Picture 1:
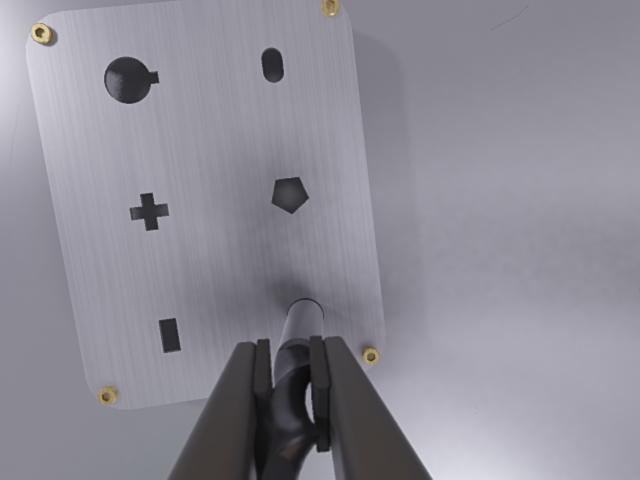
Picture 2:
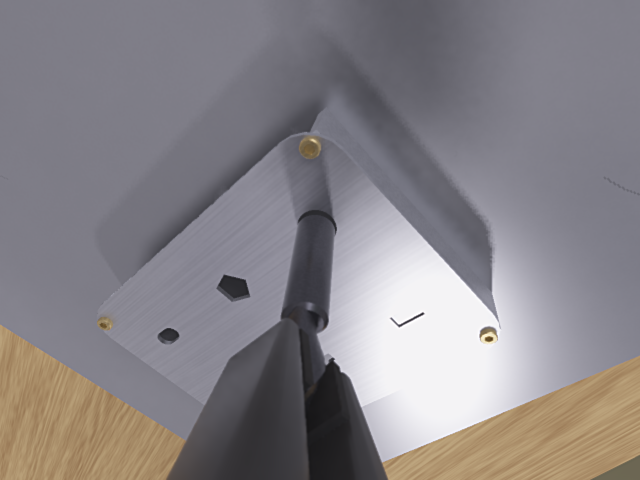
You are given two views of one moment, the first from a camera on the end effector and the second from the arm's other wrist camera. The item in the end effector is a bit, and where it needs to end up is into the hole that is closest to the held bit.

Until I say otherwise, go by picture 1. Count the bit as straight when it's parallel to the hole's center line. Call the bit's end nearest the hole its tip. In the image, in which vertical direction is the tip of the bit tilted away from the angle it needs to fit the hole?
Up

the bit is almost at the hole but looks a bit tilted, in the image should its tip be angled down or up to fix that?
its tip should be angled down.

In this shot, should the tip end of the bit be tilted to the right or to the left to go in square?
It should be tilted to the left.

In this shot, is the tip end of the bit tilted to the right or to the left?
It's tilted to the right.

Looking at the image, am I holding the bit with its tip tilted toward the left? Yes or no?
No
